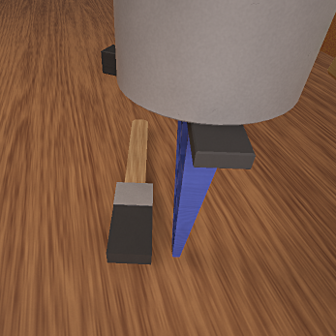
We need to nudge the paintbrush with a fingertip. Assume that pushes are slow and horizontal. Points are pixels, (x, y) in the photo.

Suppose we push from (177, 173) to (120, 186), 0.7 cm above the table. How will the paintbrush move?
It slides along with almost no turn.
